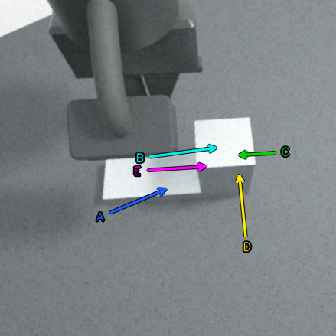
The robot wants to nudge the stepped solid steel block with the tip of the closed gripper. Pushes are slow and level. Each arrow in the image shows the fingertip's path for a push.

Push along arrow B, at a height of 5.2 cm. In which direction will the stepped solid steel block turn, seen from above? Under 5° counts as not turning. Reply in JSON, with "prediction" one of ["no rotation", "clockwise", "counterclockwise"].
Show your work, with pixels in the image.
The push goes from (150, 156) to (215, 147).
In the image, it goes mostly right.
The center of mass is at (202, 165). Projected to the push's height, it's at (200, 149).
The push's line passes through the center of mass.
Pushing right, through the center of mass, slides it with almost no turn.
Answer: {"prediction": "no rotation"}
